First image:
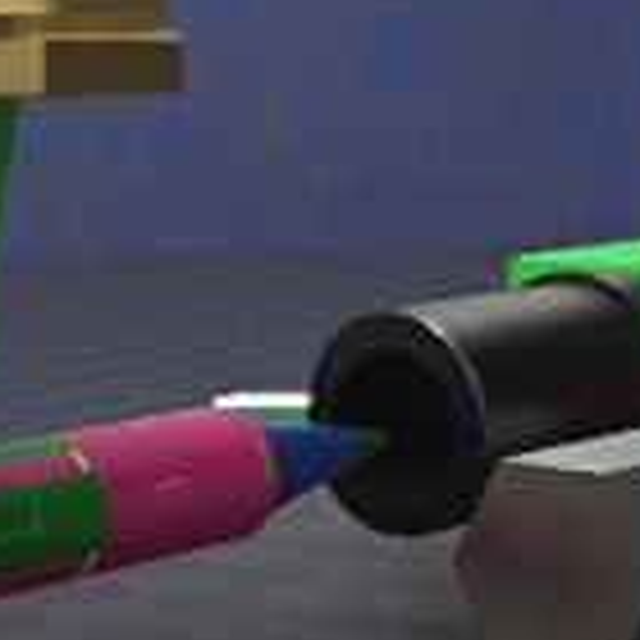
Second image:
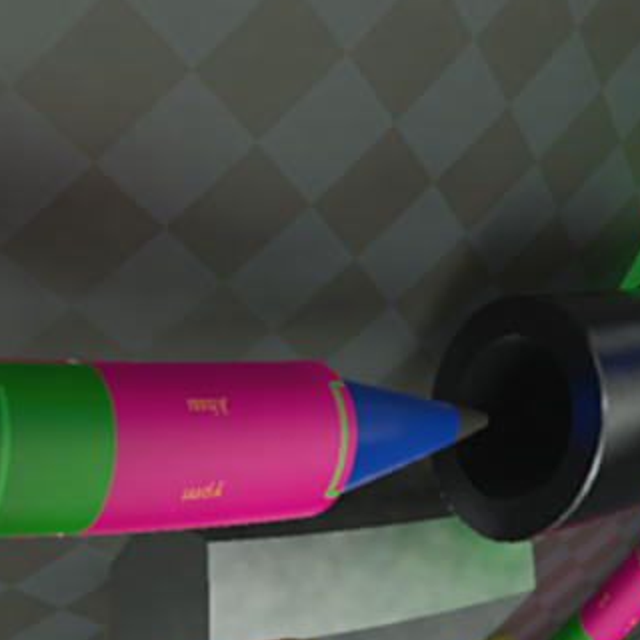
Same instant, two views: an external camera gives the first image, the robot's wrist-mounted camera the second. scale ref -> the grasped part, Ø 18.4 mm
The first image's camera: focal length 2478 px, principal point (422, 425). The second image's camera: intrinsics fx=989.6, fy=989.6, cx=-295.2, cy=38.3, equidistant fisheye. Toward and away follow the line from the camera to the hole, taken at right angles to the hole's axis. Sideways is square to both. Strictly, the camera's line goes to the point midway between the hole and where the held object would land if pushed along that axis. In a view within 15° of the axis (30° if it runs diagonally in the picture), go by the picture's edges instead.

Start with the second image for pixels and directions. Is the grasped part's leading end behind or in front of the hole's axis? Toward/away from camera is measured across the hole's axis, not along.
behind

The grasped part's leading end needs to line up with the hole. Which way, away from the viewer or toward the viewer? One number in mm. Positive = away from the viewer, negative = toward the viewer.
-2

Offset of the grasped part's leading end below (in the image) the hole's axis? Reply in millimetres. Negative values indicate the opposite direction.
0

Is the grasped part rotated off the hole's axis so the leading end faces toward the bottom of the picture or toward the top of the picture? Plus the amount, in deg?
down, 0.2°
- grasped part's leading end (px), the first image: (382, 439)
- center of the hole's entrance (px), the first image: (393, 425)
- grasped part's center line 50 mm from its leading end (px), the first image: (139, 491)
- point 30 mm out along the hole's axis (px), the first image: (257, 453)
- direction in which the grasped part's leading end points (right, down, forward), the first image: [0.62, -0.13, 0.78]
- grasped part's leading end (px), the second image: (483, 419)
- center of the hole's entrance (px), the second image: (509, 419)
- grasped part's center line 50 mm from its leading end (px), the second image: (190, 444)
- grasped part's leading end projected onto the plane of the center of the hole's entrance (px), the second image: (500, 417)
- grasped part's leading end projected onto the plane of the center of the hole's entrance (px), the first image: (398, 436)

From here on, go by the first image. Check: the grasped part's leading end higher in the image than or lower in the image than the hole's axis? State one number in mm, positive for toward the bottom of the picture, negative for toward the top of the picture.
2

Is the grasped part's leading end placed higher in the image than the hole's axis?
no
